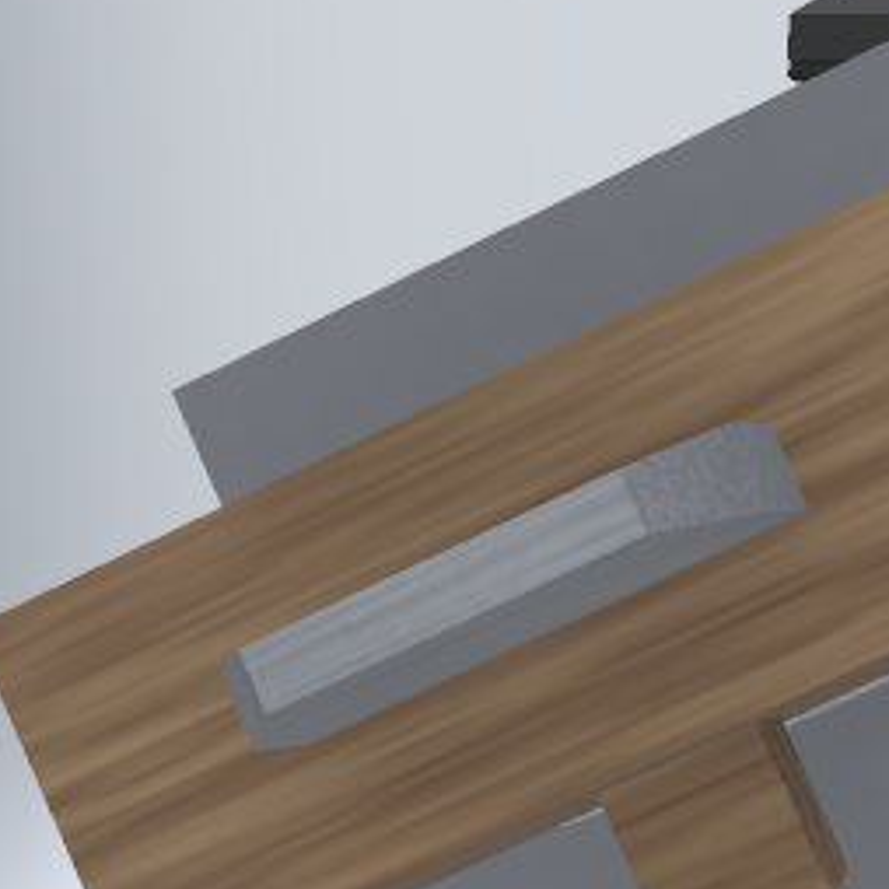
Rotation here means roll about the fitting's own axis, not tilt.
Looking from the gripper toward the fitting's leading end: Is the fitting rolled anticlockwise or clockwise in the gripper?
Clockwise
